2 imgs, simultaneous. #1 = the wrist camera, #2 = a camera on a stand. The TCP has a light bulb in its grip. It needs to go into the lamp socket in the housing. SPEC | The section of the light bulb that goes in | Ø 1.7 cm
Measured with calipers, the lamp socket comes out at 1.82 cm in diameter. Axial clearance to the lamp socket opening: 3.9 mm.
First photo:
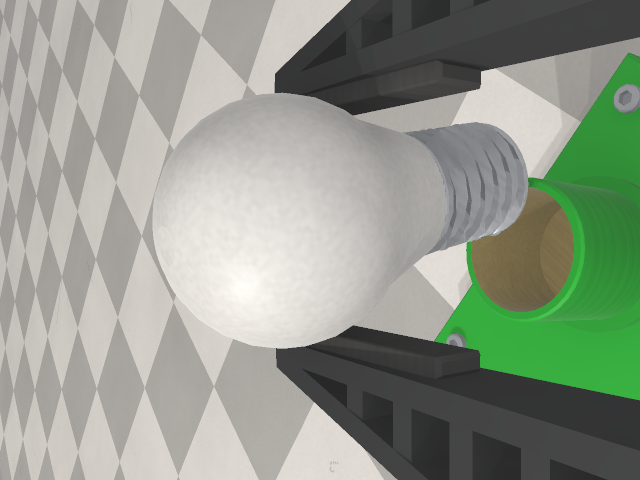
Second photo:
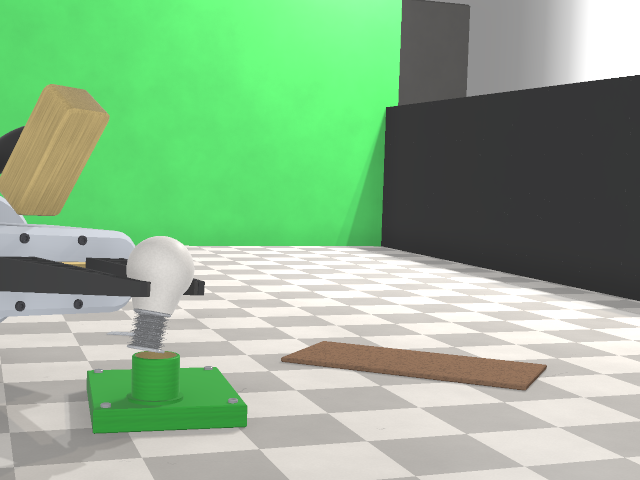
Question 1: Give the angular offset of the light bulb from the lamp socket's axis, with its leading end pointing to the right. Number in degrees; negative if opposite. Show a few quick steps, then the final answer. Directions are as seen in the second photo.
Leading end at [145, 350]
50 mm back along its center line: [166, 236]
If it were straight, that would be at [147, 234]
The difference has a component of 19.2 px to the right
At about 2.35 px/mm, that's 19.2 / 2.35 = 8.2 mm
Its tail end leans asin(8.2 / 50) = 9° that way, so its leading end points to the left
=> -9

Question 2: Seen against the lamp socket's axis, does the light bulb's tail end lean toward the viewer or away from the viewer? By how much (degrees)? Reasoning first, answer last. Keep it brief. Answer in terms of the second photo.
If it were straight, the light bulb would be seen about 79° from end-on
It's seen about 89° from end-on
Its tail end leans 89 - 79 = 10° away from the viewer, so its leading end points toward the viewer
=> Away, 10°

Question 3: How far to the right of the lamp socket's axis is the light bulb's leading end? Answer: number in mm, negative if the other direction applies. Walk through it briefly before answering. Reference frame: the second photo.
Leading end at [145, 350], lamp socket at [156, 354]
Gap along the axis ≈ 3.9 mm
Pushed straight in, it lands at [145, 359]
Its miss has a component of 10.8 px to the left
Scale that way ≈ 2.33 px/mm
Offset = 10.8 / 2.33 = 4.6 mm
=> -4.6

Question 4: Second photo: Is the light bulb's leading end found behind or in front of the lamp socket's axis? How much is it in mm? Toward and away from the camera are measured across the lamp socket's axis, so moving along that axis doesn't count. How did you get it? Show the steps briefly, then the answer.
The second photo: leading end at [145, 350], lamp socket at [156, 354]
The first photo: leading end at [483, 179], lamp socket at [518, 249]
Let g be the gap along the axis, d the offset away from the second photo's camera, and s the offset to the right in the second photo
s ≈ -4.6 mm
In the second photo it looks 1.9 mm out along the axis: 0.98 g + 0.19 d = 1.9
In the first photo it looks 5.6 mm out along the axis: 0.62 g - 0.58 d + 0.53 s = 5.6
Solving: g = 3.8 mm, d = -9.8 mm
=> In front, 9.8 mm
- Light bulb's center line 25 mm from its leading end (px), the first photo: [351, 206]
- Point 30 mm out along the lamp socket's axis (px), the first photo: [355, 238]
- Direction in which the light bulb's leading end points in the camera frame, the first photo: [0.80, -0.19, 0.57]
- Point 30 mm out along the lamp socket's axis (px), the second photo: [157, 287]
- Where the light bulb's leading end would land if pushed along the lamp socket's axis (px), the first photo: [501, 181]

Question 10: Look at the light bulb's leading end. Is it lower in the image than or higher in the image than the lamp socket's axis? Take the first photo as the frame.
Higher

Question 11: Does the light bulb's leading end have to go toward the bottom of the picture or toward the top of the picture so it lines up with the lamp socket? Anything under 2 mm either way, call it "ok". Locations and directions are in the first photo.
Down
